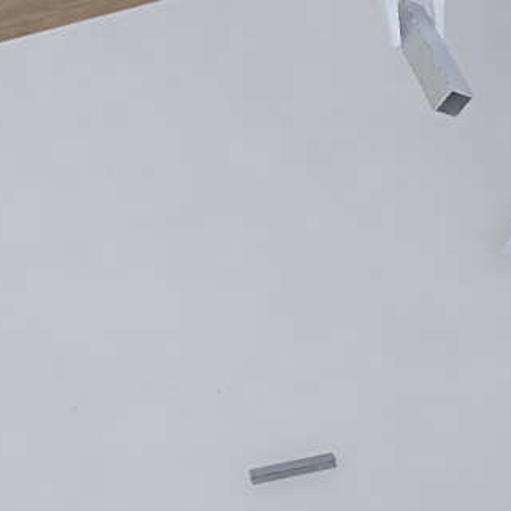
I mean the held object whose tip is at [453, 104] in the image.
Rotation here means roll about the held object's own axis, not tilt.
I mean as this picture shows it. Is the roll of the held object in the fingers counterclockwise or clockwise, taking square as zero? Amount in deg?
28° clockwise
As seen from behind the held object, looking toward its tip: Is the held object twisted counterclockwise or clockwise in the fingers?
counterclockwise
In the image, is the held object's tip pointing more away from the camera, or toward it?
toward
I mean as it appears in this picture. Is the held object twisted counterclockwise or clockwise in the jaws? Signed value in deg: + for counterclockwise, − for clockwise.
-28
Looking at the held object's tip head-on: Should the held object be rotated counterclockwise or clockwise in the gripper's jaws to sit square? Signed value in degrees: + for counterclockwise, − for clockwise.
28
